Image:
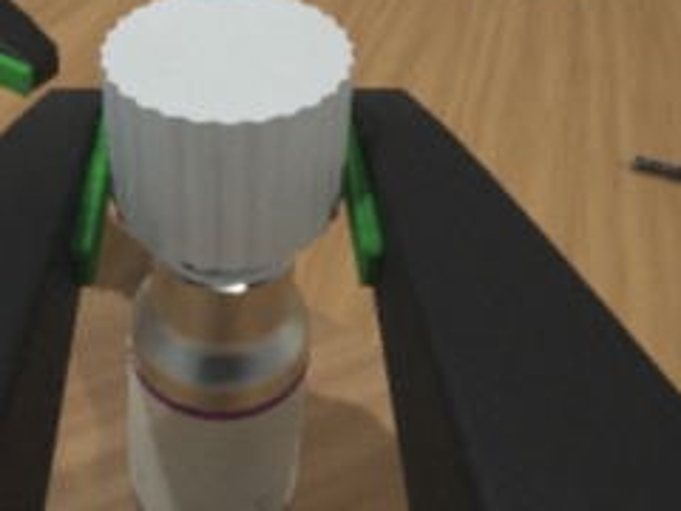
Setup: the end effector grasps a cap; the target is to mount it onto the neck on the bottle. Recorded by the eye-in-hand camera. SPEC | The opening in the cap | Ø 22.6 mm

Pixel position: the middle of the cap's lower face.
(227, 182)

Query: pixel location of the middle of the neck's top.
(224, 235)

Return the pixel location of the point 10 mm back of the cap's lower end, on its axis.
(227, 115)

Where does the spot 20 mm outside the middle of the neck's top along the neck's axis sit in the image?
(230, 115)

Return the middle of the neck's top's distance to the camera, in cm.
12.5 cm

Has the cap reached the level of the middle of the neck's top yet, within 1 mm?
no

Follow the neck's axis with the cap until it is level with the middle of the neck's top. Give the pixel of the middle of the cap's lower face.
(221, 299)

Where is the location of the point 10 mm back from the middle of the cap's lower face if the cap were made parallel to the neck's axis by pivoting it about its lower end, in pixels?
(230, 112)

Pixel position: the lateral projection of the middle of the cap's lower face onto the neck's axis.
(230, 126)

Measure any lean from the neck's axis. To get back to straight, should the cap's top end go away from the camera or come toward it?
Away

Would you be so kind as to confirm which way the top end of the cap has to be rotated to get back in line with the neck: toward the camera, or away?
Away

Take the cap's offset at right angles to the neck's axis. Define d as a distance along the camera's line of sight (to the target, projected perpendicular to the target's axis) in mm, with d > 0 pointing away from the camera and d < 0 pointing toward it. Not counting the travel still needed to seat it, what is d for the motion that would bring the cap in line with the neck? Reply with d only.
12.2

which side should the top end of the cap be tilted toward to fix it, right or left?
right

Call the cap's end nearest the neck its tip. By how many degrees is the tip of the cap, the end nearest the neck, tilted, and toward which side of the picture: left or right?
2° to the right

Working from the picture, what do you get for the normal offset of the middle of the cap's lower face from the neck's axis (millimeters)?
12.2
